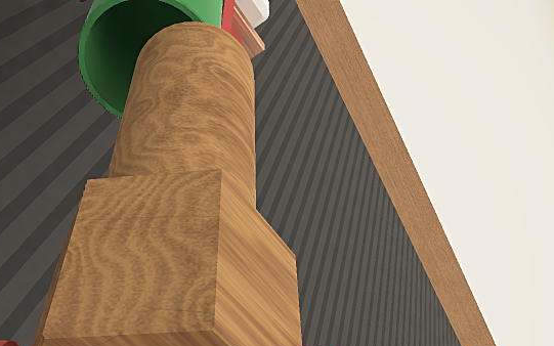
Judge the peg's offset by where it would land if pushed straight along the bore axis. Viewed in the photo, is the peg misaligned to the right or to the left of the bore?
Right
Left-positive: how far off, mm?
-13 mm
